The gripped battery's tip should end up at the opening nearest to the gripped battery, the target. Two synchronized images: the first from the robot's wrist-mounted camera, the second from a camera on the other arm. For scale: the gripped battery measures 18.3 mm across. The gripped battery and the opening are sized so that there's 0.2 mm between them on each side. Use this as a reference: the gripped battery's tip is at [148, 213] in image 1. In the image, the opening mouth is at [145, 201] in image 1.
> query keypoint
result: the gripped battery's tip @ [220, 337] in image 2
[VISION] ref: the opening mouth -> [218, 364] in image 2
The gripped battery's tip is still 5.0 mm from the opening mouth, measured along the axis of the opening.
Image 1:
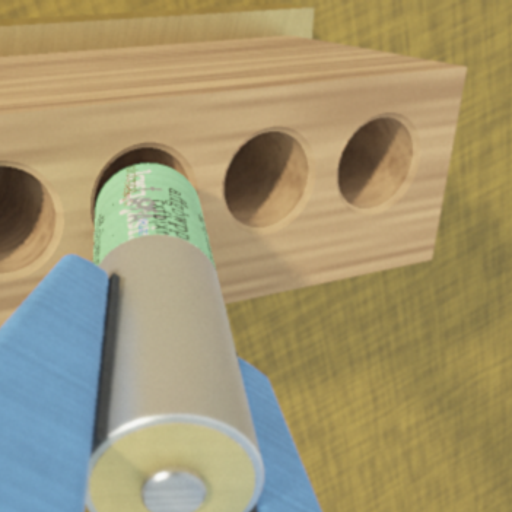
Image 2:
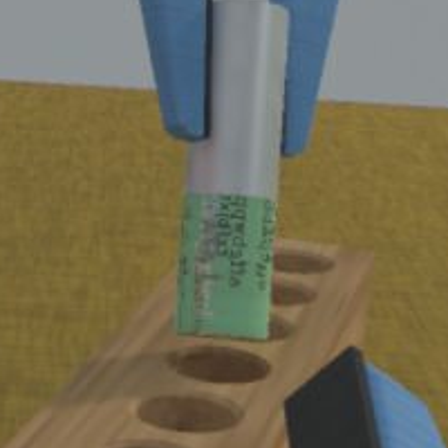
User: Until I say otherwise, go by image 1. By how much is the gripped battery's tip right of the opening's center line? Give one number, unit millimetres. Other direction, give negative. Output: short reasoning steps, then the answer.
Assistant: Tip at [148, 213], opening at [145, 201]
Gap along the axis ≈ 5.0 mm
Pushed straight in, it lands at [137, 205]
Its miss has a component of 8.0 px left
Scale that way ≈ 5.22 px/mm
Offset = 8.0 / 5.22 = 1.5 mm
Answer: -1.5

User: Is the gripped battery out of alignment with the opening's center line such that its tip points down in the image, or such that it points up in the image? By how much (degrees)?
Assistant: up, 6°

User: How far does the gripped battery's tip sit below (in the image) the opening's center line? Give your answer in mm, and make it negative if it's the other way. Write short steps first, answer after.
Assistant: Tip at [148, 213], opening at [145, 201]
Gap along the axis ≈ 5.0 mm
Pushed straight in, it lands at [137, 205]
Its miss has a component of 3.0 px down in the image
Scale that way ≈ 5.41 px/mm
Offset = 3.0 / 5.41 = 0.6 mm
Answer: +0.6

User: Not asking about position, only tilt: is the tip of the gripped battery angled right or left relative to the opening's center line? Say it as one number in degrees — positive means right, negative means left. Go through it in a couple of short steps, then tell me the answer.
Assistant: Tip at [148, 213]
50 mm back along its center line: [164, 393]
If it were straight, that would be at [310, 340]
The difference has a component of 133.5 px left
At about 7.74 px/mm, that's 133.5 / 7.74 = 17.2 mm
Its tail end leans asin(17.2 / 50) = 20° that way, so its tip points right
Answer: +20
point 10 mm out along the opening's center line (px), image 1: [168, 218]
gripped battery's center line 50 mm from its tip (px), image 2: [237, 84]
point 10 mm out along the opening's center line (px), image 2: [223, 315]
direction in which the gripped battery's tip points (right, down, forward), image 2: [-0.08, 1.00, -0.06]
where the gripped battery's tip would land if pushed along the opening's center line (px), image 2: [217, 361]

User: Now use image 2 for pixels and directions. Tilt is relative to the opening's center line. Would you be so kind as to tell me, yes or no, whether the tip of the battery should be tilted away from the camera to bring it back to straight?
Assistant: Yes

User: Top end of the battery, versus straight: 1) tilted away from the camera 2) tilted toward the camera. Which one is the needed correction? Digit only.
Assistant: 2
